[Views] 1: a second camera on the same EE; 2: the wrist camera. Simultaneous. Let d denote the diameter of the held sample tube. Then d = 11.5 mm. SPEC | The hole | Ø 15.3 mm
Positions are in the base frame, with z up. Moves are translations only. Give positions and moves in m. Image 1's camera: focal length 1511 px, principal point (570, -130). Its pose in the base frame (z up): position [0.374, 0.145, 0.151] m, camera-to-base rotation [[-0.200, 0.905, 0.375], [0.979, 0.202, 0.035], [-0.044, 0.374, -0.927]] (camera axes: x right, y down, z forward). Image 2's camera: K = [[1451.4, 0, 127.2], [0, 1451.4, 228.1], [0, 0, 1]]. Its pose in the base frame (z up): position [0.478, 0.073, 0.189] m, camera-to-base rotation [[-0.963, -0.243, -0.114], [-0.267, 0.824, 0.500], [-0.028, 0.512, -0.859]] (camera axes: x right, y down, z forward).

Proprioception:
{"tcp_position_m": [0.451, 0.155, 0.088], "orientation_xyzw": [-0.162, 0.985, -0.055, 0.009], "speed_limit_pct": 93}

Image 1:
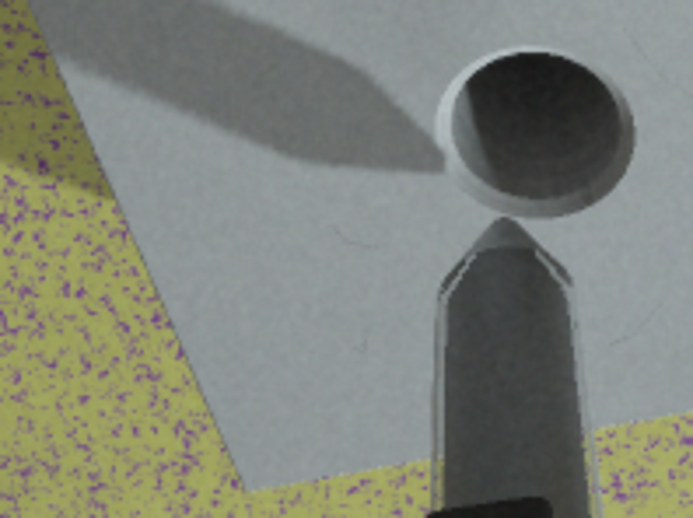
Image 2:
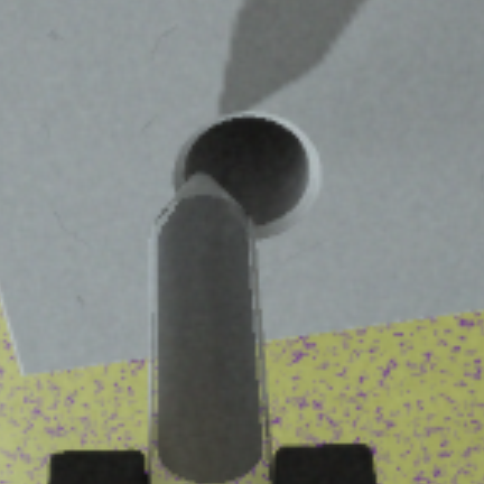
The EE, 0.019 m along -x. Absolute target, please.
[0.432, 0.155, 0.088]
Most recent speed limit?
93%
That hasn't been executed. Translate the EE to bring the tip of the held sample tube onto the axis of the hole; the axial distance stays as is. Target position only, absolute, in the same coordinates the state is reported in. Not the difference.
[0.445, 0.156, 0.088]
